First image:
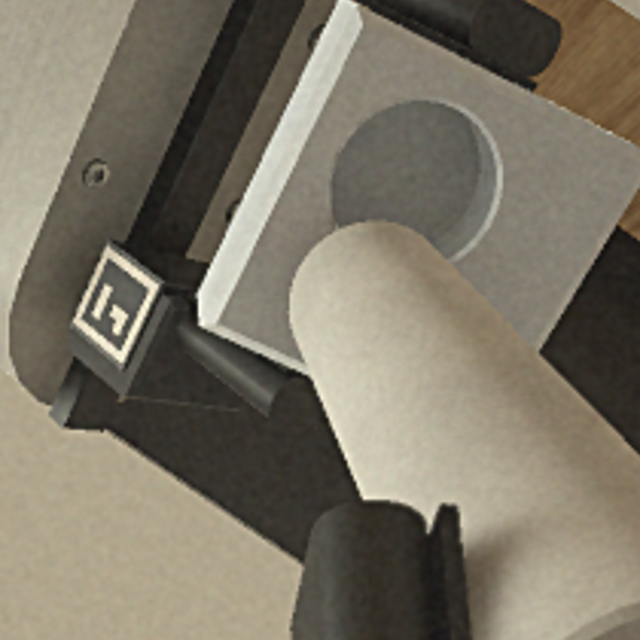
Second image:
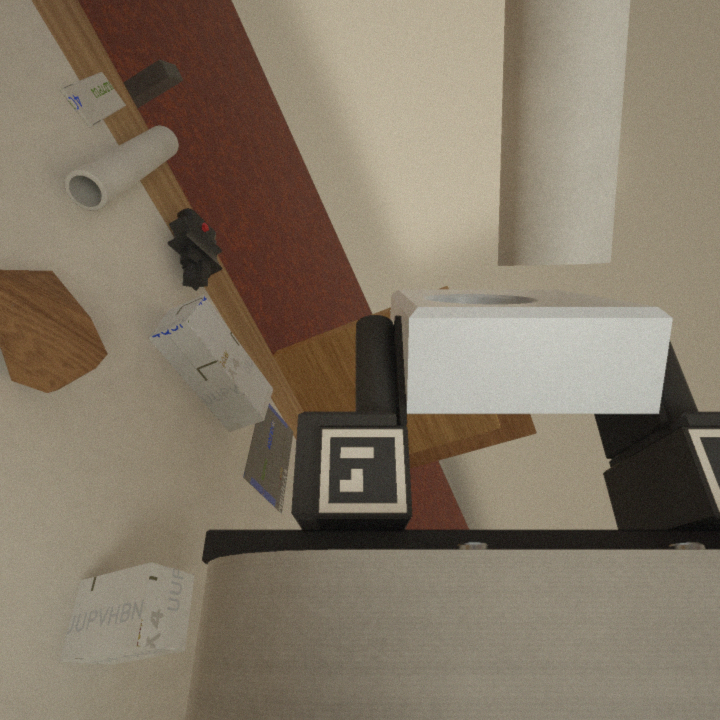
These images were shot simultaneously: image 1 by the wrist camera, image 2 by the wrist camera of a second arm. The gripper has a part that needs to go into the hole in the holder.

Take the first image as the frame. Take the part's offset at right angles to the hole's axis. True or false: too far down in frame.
True

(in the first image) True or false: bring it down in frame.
False

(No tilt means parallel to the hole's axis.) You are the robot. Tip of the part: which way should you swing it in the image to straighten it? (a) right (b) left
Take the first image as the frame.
a

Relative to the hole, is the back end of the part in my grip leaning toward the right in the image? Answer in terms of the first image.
Yes

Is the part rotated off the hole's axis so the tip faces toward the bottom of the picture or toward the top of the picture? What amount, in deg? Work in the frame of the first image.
down, 1.3°

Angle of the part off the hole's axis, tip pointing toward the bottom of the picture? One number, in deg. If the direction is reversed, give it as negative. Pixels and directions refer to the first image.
1.3

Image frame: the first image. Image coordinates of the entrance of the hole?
(414, 188)

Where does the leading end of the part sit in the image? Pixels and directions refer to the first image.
(369, 303)

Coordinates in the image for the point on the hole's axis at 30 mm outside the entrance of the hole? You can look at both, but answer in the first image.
(450, 232)

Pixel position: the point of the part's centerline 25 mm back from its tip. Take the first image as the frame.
(399, 348)

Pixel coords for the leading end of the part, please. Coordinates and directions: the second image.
(551, 264)

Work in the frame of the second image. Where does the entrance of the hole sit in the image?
(479, 298)

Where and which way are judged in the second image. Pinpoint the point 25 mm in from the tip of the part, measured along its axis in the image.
(557, 148)

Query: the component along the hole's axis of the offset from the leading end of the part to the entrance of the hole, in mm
7.9 mm

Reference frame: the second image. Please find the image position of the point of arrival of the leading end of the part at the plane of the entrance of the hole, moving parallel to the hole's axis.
(548, 298)

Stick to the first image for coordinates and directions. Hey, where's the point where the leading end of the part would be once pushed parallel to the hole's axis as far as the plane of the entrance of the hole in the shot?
(362, 289)
